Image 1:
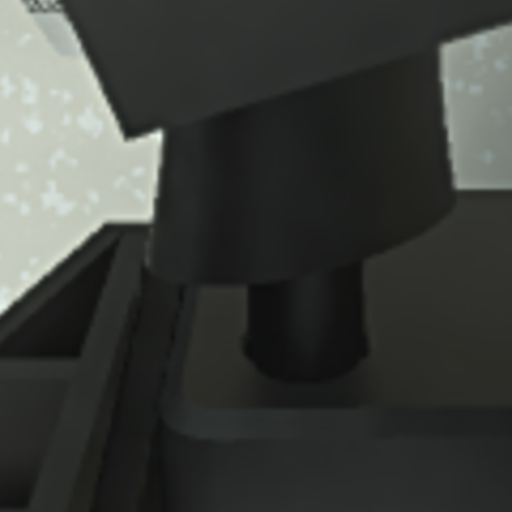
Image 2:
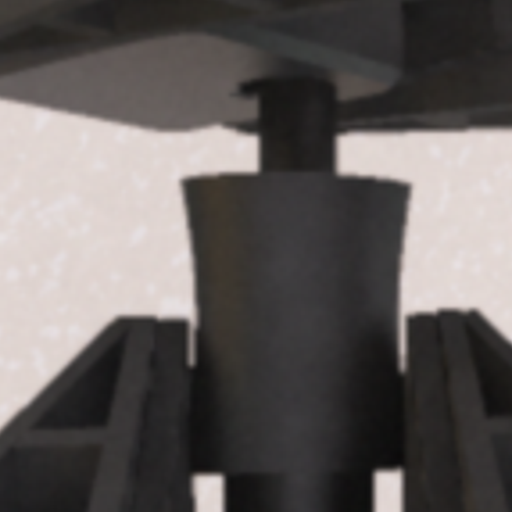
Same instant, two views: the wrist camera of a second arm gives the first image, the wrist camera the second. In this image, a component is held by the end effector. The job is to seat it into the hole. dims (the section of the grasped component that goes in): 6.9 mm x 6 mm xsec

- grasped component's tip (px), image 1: [307, 354]
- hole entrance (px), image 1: [308, 340]
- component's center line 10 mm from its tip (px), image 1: [307, 178]
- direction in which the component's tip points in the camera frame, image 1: [-0.05, 0.95, 0.31]
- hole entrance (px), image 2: [281, 88]
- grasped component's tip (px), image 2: [297, 86]
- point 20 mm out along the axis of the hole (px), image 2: [281, 359]
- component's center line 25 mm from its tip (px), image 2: [299, 431]
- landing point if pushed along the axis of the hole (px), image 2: [297, 84]
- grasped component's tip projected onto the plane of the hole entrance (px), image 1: [307, 356]

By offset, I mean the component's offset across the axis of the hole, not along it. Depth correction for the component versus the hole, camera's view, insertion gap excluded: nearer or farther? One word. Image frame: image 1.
farther

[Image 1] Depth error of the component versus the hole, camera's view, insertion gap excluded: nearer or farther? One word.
nearer

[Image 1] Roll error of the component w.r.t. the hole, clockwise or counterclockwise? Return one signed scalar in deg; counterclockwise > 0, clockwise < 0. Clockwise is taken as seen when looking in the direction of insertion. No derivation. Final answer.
34

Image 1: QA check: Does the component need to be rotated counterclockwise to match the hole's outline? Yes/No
No

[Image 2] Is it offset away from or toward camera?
Toward

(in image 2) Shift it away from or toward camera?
Away

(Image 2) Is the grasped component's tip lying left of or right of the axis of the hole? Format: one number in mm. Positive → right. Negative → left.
1.2
